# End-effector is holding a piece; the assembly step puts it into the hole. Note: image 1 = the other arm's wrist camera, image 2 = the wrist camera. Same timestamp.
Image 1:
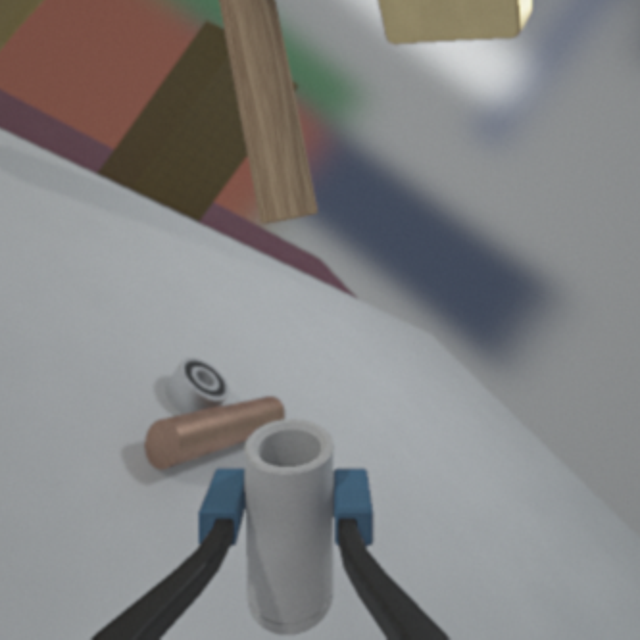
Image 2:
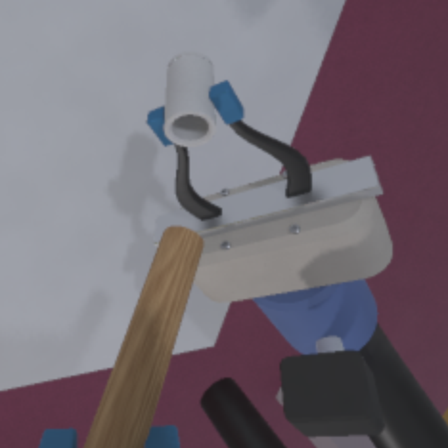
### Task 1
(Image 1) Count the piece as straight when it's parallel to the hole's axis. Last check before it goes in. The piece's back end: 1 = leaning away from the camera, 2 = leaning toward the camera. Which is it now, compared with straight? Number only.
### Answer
1
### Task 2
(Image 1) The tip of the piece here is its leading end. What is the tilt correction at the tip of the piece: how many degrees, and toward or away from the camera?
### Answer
11° away from the camera
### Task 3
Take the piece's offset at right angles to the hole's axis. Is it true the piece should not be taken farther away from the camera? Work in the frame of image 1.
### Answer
Yes
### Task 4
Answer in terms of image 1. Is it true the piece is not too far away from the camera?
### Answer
No
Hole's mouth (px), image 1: [289, 443]
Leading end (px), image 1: [289, 218]
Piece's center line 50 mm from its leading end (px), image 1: [250, 15]
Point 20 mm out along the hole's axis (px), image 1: [289, 359]
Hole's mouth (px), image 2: [190, 130]
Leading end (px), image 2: [183, 239]
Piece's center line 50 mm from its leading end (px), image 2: [130, 398]
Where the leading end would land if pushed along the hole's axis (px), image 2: [184, 123]
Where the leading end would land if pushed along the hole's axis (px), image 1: [290, 432]
